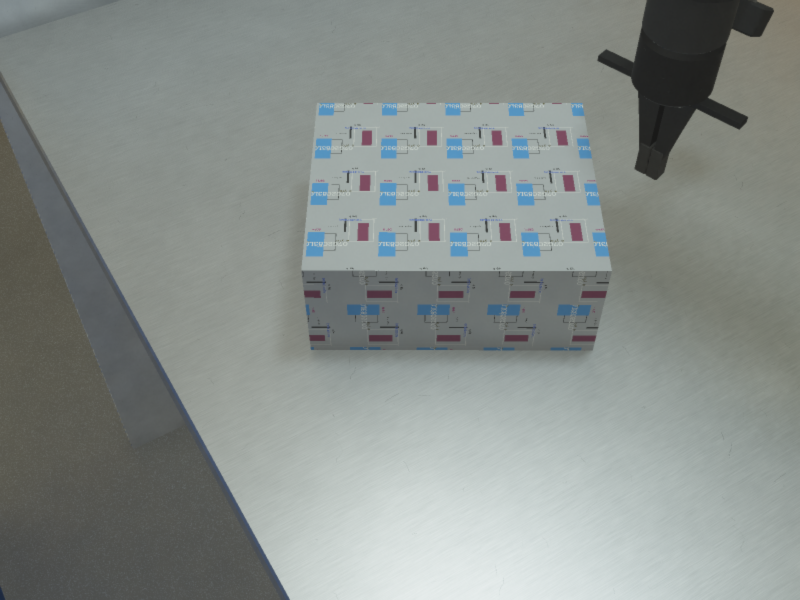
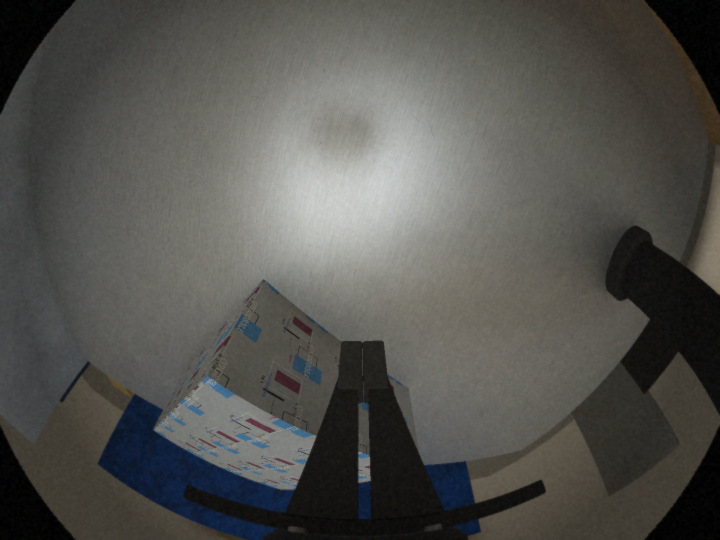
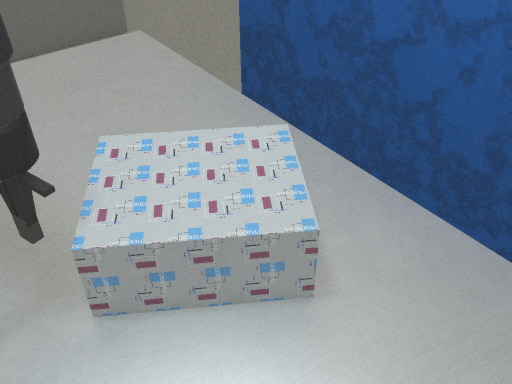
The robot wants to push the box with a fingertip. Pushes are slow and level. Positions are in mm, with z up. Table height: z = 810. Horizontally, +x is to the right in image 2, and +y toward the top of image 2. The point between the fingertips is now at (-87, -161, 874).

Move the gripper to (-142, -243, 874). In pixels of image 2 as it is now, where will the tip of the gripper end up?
(288, 418)

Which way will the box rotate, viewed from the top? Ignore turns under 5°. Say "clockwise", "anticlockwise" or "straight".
straight

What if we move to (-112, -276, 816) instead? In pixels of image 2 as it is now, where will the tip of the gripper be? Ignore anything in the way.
(336, 385)

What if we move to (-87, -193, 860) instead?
(361, 367)

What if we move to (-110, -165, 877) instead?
(317, 358)
